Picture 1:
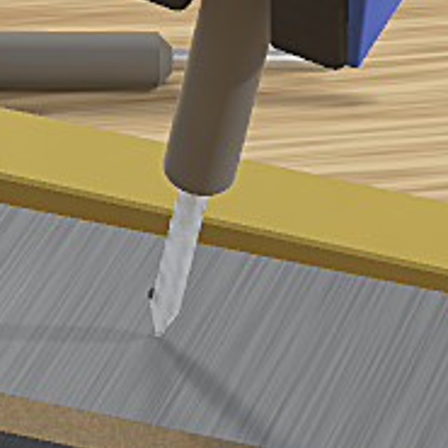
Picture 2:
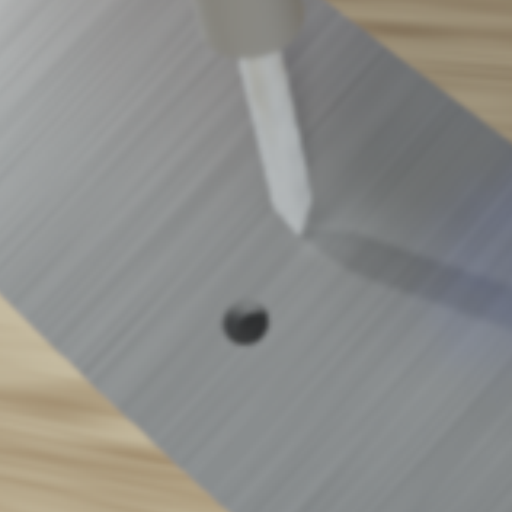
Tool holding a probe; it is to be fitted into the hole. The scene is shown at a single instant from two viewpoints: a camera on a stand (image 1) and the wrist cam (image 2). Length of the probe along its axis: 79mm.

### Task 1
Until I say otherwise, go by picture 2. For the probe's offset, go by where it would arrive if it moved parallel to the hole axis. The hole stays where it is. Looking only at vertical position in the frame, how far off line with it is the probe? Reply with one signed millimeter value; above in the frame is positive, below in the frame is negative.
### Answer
+8 mm
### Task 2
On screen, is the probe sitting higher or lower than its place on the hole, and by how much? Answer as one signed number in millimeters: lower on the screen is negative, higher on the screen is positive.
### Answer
+8 mm
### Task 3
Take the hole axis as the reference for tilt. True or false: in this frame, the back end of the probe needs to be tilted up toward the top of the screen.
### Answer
False
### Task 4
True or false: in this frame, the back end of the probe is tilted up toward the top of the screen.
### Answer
True
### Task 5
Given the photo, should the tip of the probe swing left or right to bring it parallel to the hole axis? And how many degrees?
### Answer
Right, 3.2 deg
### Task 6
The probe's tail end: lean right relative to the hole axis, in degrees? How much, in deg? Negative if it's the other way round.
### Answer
3.2
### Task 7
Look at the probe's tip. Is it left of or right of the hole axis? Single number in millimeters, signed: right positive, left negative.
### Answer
5
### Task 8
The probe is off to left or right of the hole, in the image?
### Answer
Right
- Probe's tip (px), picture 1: [158, 335]
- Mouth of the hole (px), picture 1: [165, 295]
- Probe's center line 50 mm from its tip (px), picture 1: [231, 37]
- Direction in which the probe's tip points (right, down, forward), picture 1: [-0.16, 0.63, 0.76]
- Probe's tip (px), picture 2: [299, 231]
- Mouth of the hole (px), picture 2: [245, 322]
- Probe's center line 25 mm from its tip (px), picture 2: [259, 53]
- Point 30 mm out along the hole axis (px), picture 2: [160, 240]
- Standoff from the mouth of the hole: 0 mm
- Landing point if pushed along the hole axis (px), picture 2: [299, 232]
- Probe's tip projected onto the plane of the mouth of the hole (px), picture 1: [158, 336]
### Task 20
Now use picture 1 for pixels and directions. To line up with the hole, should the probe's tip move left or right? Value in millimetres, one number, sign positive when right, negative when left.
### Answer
0
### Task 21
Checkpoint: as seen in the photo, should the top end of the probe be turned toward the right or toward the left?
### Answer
left
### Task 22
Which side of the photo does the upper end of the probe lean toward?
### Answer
The right.
